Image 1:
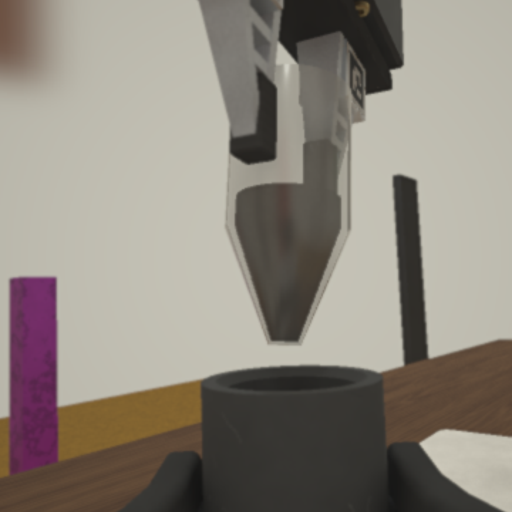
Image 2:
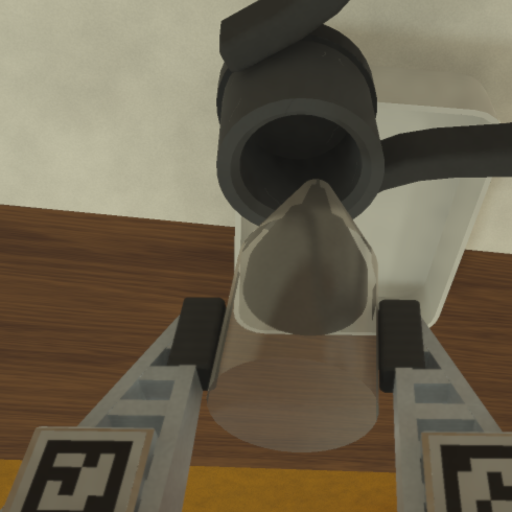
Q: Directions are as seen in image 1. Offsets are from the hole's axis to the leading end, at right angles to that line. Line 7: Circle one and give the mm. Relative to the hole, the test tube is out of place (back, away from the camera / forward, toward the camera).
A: Forward, toward the camera, 2.8 mm
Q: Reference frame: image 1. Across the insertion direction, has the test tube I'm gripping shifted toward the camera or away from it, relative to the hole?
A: It has shifted toward the camera.
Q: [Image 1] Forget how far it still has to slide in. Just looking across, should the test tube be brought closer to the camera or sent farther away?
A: farther away
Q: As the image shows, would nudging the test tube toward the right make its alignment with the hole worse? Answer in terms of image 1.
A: No
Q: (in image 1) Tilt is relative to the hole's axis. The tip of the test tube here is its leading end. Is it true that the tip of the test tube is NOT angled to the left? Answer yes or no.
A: no
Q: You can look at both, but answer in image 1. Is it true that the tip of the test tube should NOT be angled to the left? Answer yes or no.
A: yes
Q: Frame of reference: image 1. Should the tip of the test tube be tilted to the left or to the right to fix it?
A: The tip should be tilted to the right.
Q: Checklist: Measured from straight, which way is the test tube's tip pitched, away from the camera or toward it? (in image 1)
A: The tip is pitched 5.9° toward the camera.
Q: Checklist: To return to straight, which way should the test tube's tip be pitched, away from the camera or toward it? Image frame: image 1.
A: The tip should be pitched 5.9° away from the camera.
